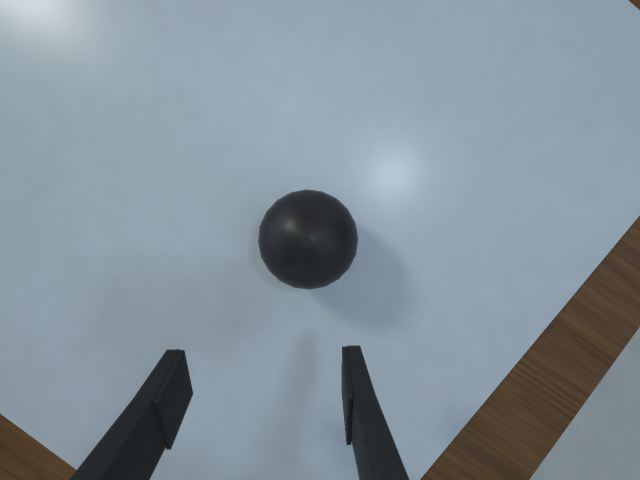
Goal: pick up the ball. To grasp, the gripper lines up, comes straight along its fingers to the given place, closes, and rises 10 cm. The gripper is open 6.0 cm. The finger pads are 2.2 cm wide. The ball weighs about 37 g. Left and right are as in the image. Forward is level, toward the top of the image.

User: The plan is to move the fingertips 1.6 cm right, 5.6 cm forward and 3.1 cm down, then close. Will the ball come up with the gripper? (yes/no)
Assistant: yes
